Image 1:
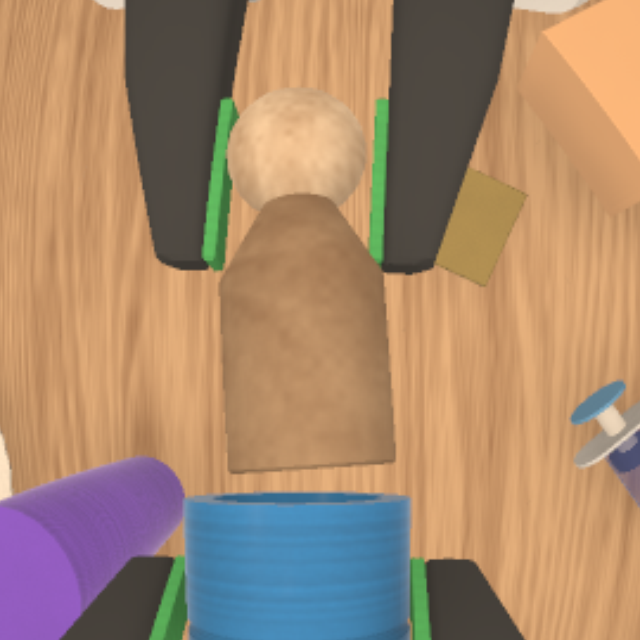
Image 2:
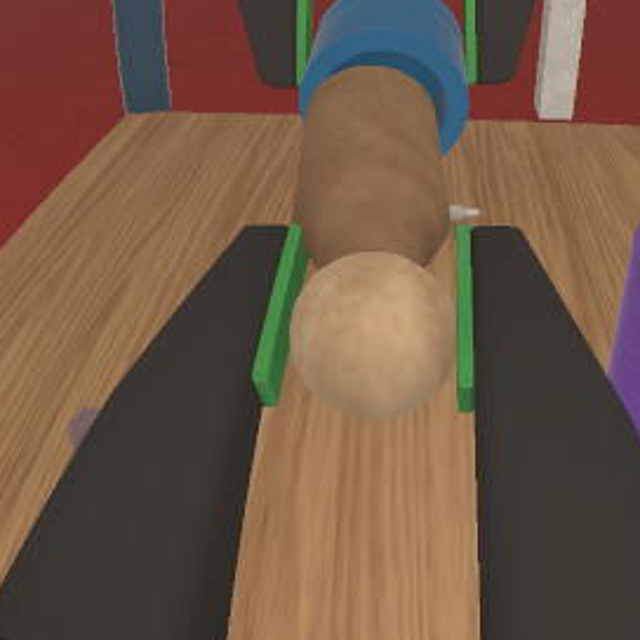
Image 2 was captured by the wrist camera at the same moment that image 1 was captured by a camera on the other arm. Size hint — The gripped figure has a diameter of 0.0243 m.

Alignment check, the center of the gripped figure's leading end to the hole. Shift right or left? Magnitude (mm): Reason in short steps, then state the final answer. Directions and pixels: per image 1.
Leading end at (312, 468), hole at (297, 497)
Gap along the axis ≈ 4.1 mm
Pushed straight in, it lands at (312, 497)
Its miss has a component of 15.5 px right
Scale that way ≈ 6.92 px/mm
Offset = 15.5 / 6.92 = 2.2 mm
So: 2.2 mm left
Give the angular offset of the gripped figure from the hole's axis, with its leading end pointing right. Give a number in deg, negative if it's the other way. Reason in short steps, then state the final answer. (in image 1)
Leading end at (312, 468)
50 mm back along its center line: (296, 149)
If it were straight, that would be at (317, 147)
The difference has a component of 20.8 px left
At about 6.4 px/mm, that's 20.8 / 6.4 = 3.2 mm
Its rear end leans asin(3.2 / 50) = 4° that way, so its leading end points right
So: 4
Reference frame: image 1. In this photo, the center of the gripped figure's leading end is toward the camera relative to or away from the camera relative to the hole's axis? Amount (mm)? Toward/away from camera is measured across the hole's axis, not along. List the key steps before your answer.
Image 1: leading end at (312, 468), hole at (297, 497)
Image 2: leading end at (370, 121), hole at (383, 107)
Let g be the gap along the axis, d the offset away from image 1's camera, and s the offset to the right in image 1
s ≈ 2.2 mm
In image 1 it looks 4.1 mm out along the axis: 1.0 g + 0.06 d = 4.1
In image 2 it looks 2.8 mm out along the axis: 0.54 g + 0.82 d + 0.2 s = 2.8
Solving: g = 4.1 mm, d = 0.2 mm
So: 0.2 mm away
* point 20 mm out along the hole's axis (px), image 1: (297, 359)
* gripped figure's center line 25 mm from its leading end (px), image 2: (371, 211)
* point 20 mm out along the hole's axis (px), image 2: (377, 172)
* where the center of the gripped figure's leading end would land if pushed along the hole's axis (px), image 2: (371, 109)
